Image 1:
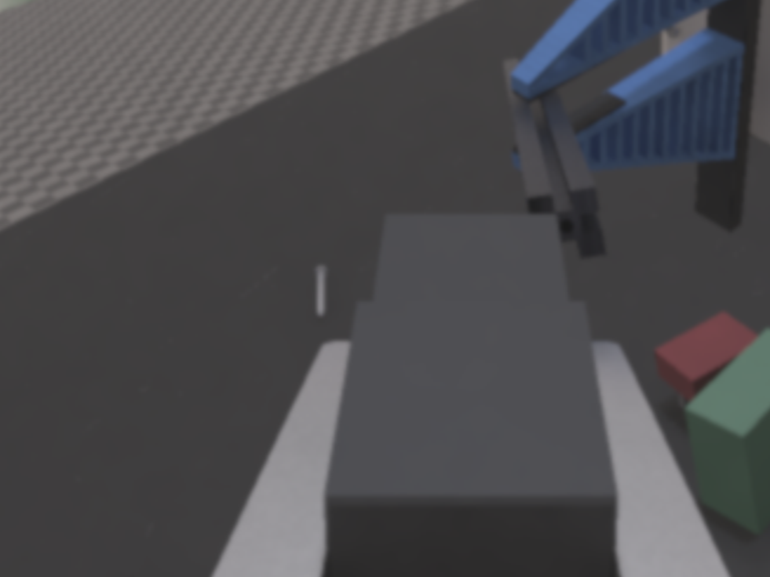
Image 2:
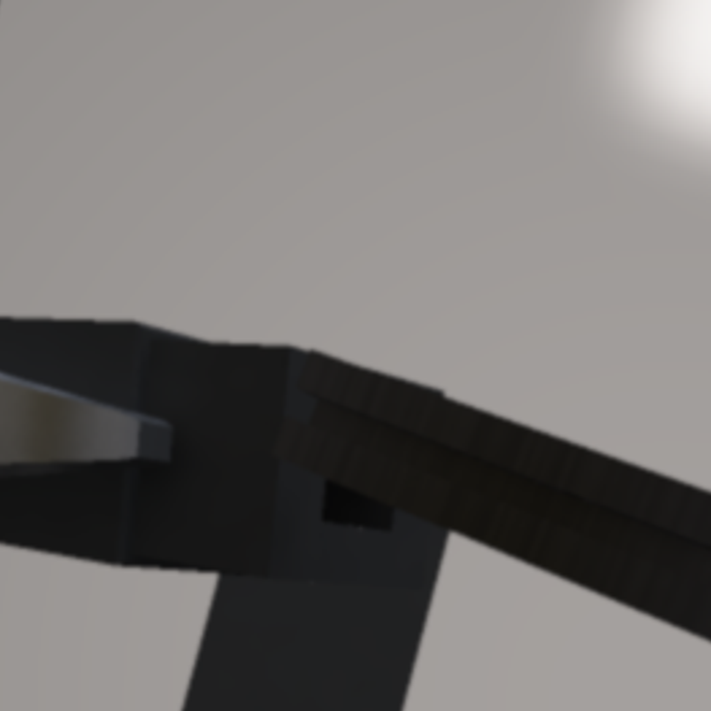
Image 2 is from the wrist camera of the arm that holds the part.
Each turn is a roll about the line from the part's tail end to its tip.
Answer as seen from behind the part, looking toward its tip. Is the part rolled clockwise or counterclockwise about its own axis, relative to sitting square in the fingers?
clockwise
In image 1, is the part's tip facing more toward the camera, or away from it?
toward
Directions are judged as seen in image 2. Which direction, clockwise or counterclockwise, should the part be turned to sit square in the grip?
counterclockwise
